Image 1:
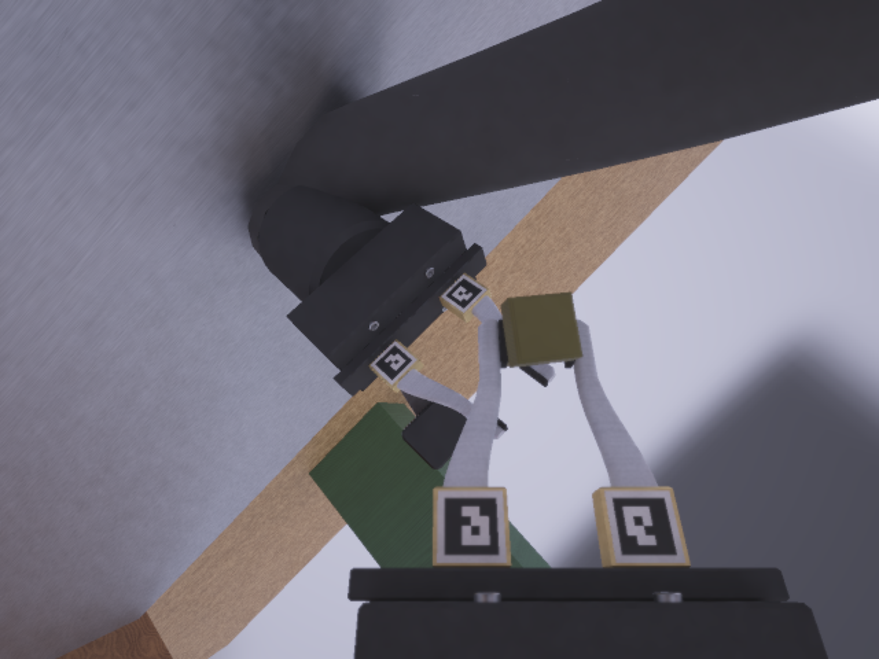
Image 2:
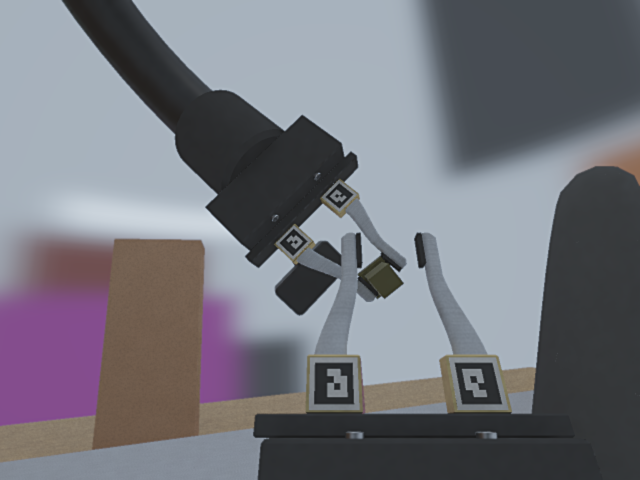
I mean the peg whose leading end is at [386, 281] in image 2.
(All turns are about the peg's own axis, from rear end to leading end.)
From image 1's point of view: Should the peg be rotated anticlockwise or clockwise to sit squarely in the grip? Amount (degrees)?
clockwise, 7 deg
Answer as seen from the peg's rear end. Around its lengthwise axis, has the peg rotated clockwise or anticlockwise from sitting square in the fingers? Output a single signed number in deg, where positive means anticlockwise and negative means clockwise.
+7
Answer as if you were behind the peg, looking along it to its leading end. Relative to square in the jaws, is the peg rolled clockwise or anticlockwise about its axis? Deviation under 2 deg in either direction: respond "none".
anticlockwise
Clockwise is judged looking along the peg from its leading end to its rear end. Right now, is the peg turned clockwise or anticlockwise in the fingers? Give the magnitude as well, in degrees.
clockwise, 7 deg
